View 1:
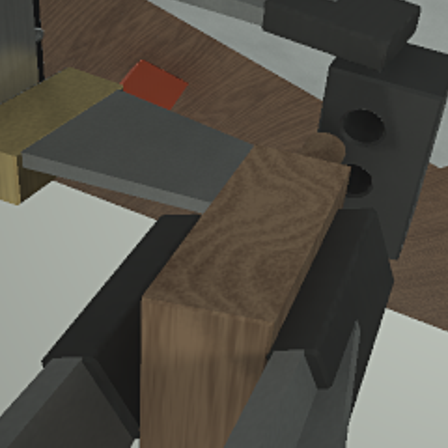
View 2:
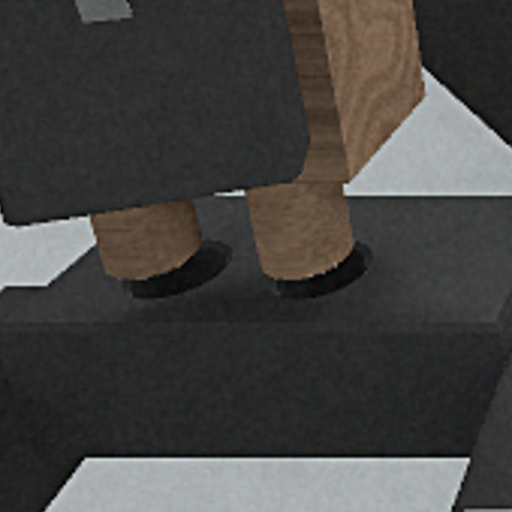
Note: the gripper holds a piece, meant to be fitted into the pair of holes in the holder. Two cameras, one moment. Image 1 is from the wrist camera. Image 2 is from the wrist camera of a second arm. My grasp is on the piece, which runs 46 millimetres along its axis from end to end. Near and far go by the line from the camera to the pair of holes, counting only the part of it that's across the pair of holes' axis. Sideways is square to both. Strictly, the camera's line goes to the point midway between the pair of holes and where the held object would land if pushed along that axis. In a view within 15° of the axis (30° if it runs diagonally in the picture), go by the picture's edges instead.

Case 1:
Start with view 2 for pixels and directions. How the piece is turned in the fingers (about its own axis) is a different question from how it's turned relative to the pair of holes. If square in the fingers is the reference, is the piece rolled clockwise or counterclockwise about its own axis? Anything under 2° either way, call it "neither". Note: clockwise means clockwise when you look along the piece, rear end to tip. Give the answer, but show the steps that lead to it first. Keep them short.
Across its tip, its midline runs from (116, 257) to (348, 257)
Square in the fingers, that would run from (94, 283) to (360, 233)
So it's rolled about 21° clockwise
So: Clockwise
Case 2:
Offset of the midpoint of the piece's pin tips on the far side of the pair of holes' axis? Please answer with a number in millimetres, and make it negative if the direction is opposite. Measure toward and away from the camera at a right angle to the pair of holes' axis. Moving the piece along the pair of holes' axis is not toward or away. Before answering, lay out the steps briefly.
View 2: tip at (232, 257), pair of holes at (250, 268)
View 1: tip at (321, 174), pair of holes at (356, 155)
Let g be the gap along the axis, d the offset away from view 2's camera, and s the offset to the right in view 2
s ≈ -1.3 mm
In view 2 it looks 1.7 mm out along the axis: 0.85 g + 0.52 d = 1.7
In view 1 it looks 6.3 mm out along the axis: 0.7 g - 0.53 d + 0.48 s = 6.3
Solving: g = 5.5 mm, d = -5.8 mm
So: -5.8
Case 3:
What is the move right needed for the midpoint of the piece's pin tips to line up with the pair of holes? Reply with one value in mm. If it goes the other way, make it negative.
1.3
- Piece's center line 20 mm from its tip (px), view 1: (280, 248)
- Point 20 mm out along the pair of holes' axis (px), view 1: (321, 223)
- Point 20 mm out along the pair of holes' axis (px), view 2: (211, 111)
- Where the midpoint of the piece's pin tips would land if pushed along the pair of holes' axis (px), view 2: (243, 300)
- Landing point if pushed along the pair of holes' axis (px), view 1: (330, 157)
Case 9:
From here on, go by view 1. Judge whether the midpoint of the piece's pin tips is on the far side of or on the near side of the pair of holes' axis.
Far side
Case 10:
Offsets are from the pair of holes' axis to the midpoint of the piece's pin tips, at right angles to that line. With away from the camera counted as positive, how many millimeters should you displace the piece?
-3.5 mm
